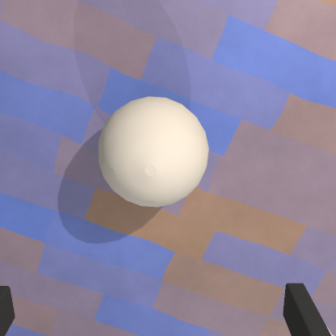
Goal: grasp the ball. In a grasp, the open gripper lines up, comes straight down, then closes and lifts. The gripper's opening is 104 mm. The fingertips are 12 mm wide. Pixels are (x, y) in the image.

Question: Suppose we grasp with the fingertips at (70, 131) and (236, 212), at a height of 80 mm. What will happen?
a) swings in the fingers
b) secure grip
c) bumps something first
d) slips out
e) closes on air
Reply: e
